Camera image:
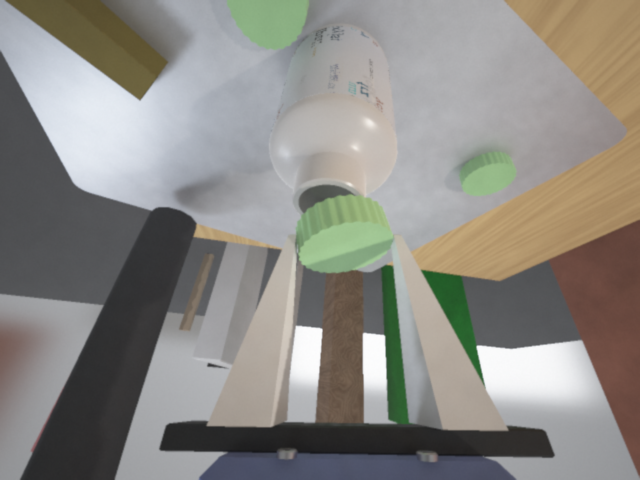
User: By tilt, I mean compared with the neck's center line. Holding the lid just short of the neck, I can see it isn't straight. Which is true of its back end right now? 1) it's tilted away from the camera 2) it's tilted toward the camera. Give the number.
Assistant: 2
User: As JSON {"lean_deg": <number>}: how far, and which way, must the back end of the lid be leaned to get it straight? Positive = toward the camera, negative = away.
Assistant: {"lean_deg": -3}
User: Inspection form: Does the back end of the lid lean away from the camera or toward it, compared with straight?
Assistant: The back end leans 3° toward the camera.
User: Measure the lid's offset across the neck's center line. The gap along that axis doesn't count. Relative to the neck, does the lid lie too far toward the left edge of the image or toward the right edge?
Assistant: It lies too far toward the right edge.
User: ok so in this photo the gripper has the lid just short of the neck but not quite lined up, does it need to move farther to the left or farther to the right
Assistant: farther to the left
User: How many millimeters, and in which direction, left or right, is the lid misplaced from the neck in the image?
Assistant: 6.4 mm, right
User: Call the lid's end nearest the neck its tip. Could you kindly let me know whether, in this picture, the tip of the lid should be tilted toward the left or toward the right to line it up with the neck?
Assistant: The tip should be tilted toward the right.
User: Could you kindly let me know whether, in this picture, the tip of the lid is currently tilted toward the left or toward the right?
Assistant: The tip is tilted toward the left.
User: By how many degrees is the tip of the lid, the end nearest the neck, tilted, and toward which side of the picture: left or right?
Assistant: 13° to the left
